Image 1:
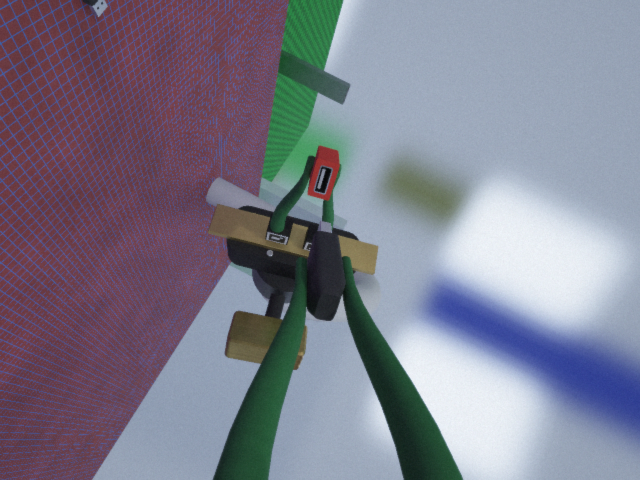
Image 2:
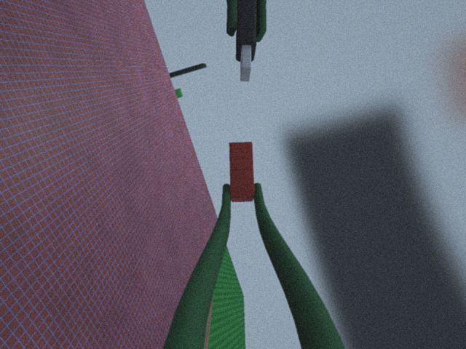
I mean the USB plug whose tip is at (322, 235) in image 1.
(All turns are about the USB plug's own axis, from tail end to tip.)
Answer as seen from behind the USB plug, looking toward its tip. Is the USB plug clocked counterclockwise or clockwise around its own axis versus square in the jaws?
clockwise
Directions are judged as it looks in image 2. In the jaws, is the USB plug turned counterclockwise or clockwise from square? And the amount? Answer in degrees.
counterclockwise, 13.9°
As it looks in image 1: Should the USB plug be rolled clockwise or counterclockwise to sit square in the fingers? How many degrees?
counterclockwise, 13.9°
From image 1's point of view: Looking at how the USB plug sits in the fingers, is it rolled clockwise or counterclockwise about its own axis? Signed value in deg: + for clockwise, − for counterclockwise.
13.9
